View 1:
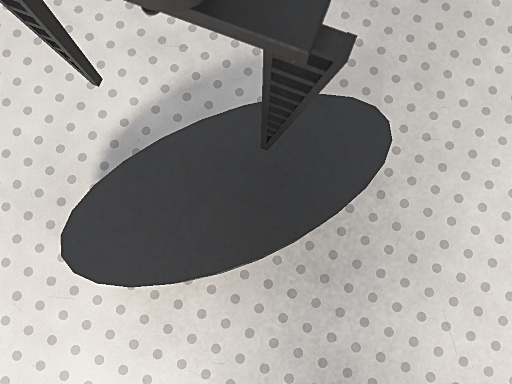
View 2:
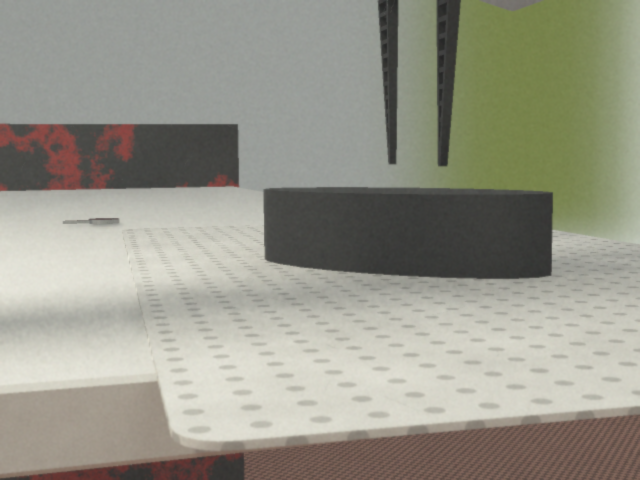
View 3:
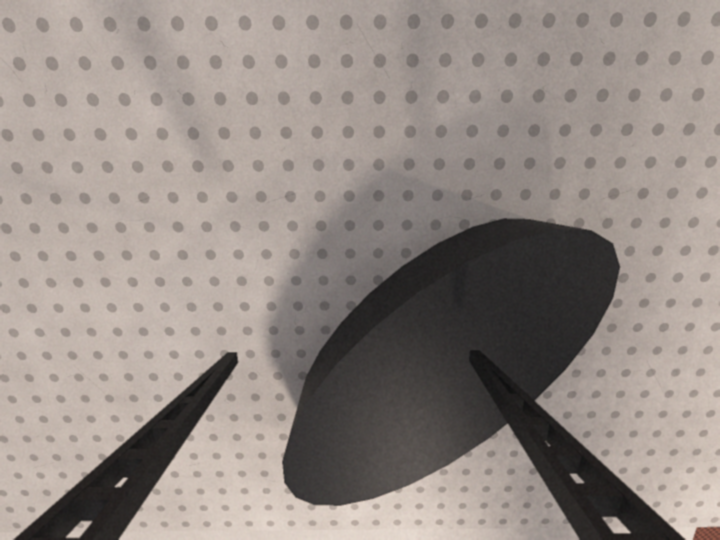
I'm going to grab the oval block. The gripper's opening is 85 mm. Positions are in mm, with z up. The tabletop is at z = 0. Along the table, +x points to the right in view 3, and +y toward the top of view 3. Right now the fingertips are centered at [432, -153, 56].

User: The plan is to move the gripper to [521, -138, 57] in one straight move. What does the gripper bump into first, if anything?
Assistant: Nothing
